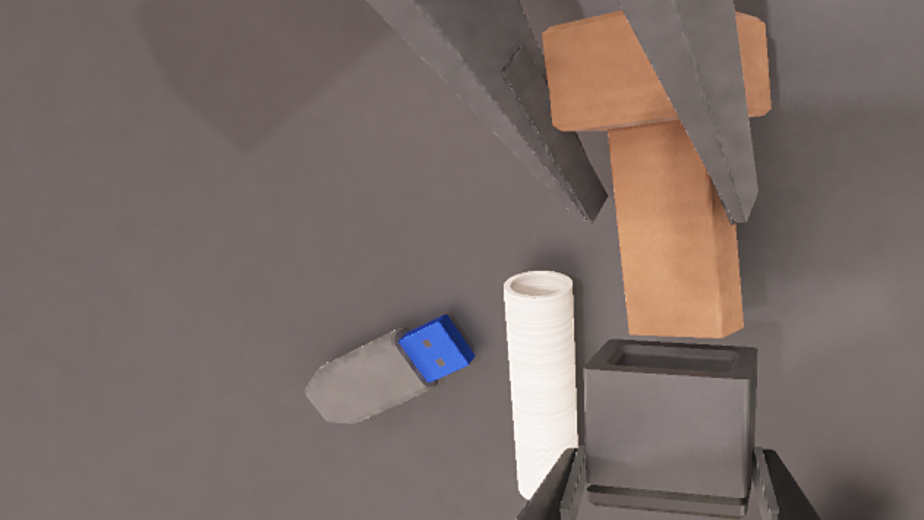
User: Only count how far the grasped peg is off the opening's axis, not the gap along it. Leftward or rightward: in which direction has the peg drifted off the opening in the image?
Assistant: Rightward
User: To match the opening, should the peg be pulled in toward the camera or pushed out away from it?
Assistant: Pulled in
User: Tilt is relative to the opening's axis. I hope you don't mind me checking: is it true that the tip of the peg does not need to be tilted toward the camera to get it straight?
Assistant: Yes
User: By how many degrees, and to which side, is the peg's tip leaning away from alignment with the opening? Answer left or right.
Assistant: 6 degrees, right
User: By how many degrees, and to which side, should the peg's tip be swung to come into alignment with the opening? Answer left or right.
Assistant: 6 degrees, left
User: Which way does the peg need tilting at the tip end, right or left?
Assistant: Left
